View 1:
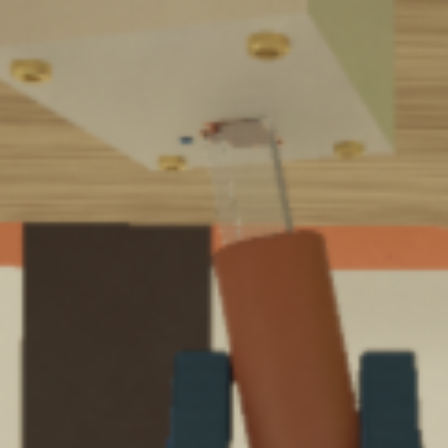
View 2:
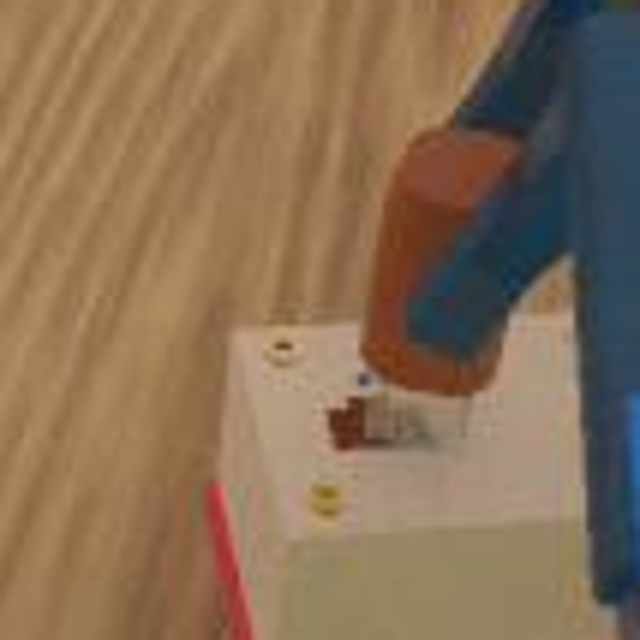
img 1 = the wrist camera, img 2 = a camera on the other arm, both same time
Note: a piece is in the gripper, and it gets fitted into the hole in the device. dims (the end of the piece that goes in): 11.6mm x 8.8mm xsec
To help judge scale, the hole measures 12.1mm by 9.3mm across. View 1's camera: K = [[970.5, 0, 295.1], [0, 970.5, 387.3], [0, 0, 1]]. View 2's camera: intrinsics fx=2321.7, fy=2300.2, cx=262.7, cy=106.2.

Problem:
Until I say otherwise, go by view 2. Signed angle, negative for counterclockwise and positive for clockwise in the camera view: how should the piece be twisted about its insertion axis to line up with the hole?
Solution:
-18°
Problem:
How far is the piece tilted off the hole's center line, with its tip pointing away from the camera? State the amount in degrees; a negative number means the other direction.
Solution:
11
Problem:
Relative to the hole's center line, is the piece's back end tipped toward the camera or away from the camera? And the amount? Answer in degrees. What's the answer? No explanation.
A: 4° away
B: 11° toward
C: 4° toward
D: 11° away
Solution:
B
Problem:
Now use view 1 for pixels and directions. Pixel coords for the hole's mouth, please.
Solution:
[245, 134]
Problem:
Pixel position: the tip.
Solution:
[245, 134]
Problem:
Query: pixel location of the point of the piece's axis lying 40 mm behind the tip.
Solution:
[303, 437]
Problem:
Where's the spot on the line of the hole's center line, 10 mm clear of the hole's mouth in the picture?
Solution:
[245, 208]
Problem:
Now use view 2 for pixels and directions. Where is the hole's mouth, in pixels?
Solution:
[377, 427]
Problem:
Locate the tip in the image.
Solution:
[413, 425]
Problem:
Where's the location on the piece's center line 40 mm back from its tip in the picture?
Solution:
[459, 205]
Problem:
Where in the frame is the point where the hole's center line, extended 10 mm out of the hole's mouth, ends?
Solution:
[387, 365]
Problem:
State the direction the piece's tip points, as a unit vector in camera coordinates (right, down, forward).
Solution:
[-0.08, 0.70, 0.70]
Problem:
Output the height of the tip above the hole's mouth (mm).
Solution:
1.2 mm
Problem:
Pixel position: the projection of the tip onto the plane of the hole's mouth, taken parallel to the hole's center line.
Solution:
[412, 432]
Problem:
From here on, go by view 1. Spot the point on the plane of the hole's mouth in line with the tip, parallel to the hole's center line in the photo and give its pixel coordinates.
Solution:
[245, 124]
